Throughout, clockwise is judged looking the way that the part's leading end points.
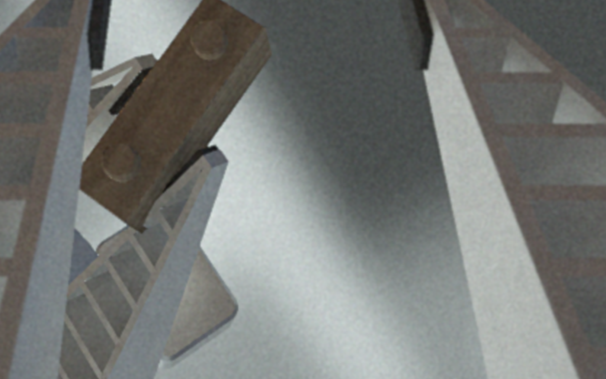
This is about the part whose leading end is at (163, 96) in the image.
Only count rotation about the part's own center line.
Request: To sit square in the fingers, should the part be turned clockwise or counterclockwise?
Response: Counterclockwise
